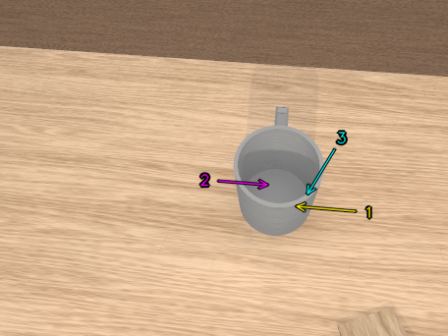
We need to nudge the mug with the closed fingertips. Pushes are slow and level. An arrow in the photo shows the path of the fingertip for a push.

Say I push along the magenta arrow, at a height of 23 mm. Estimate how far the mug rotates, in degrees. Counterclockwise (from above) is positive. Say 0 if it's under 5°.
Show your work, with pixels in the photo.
The push goes from (218, 180) to (267, 184).
In the photo, it goes mostly right.
The center of mass is at (276, 180). Projected to the push's height, it's at (276, 186).
The push's line passes through the center of mass.
Pushing right, through the center of mass, slides it with almost no turn.
Answer: 0
